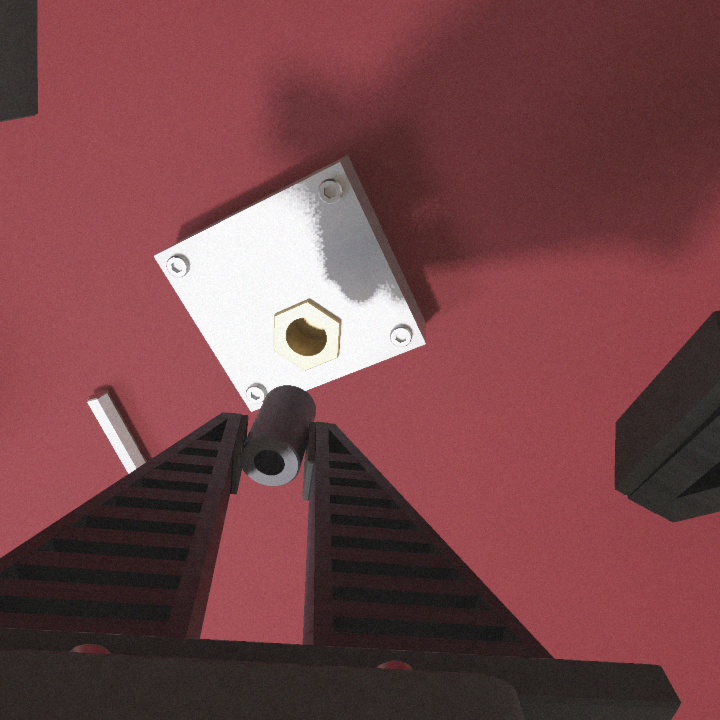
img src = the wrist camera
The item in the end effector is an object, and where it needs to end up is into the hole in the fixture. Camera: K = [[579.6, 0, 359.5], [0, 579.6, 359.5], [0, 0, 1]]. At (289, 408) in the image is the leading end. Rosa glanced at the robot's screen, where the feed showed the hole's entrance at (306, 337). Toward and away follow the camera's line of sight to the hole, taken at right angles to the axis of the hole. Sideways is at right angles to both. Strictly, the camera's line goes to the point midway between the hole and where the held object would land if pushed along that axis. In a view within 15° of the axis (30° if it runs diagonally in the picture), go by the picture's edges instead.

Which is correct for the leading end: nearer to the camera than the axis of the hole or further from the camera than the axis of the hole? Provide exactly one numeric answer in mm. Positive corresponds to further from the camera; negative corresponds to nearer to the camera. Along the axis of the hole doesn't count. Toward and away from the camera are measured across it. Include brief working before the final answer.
Leading end at (289, 408), hole at (306, 337)
Gap along the axis ≈ 42.4 mm
Pushed straight in, it lands at (321, 335)
Its miss has a component of 7.6 px nearer to the camera
Scale that way ≈ 3.04 px/mm
Offset = 7.6 / 3.04 = 2.5 mm
=> -2.5
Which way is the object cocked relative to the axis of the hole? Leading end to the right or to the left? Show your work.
Leading end at (289, 408)
20 mm back along its center line: (270, 460)
If it were straight, that would be at (268, 458)
The difference has a component of 2.7 px to the right
At about 5.03 px/mm, that's 2.7 / 5.03 = 0.5 mm
Its tail end leans asin(0.5 / 20) = 1° that way, so its leading end points to the left
=> left
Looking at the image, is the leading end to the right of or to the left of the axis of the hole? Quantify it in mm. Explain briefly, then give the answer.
Leading end at (289, 408), hole at (306, 337)
Gap along the axis ≈ 42.4 mm
Pushed straight in, it lands at (321, 335)
Its miss has a component of 12.8 px to the right
Scale that way ≈ 3.39 px/mm
Offset = 12.8 / 3.39 = 3.8 mm
=> right, 3.8 mm
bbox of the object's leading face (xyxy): [263, 384, 316, 430]
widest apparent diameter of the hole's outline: 43 px
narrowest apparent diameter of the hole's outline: 38 px
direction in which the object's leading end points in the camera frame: [0.09, -0.44, 0.89]
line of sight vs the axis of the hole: 26 degrees
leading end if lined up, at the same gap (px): (270, 409)
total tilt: 2 degrees
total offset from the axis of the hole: 4.5 mm
